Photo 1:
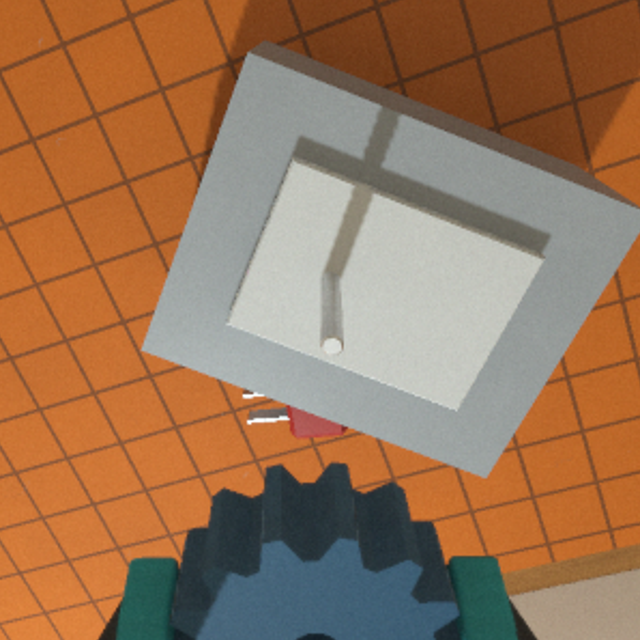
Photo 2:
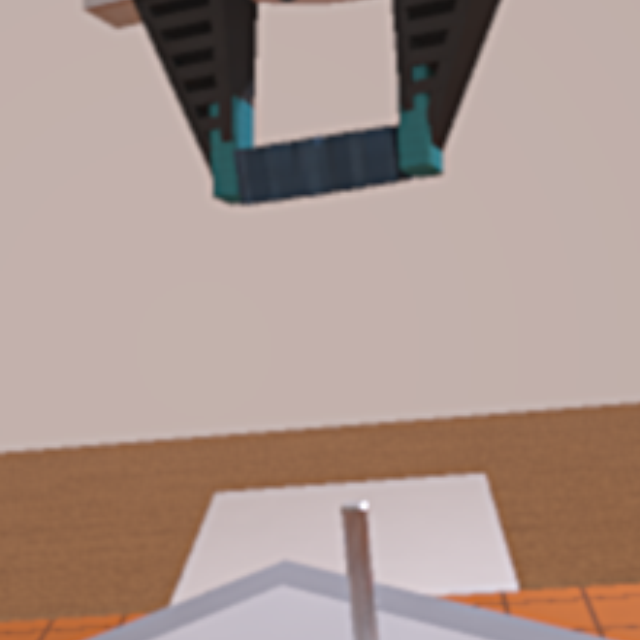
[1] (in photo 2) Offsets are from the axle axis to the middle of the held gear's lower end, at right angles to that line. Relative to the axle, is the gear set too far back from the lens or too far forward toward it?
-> Too far forward toward the lens, 9.1 mm.
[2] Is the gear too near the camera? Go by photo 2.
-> Yes
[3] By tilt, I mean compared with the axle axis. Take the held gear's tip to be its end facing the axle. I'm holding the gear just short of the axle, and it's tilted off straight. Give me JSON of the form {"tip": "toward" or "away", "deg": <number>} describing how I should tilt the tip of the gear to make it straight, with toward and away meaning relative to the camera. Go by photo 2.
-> {"tip": "away", "deg": 2}
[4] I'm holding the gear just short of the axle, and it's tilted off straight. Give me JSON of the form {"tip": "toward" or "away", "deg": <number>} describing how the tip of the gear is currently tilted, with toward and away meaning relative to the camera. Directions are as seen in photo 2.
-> {"tip": "toward", "deg": 2}
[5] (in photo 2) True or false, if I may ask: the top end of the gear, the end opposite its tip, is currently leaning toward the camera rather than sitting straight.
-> False
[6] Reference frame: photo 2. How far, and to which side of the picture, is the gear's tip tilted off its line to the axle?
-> 3° to the right
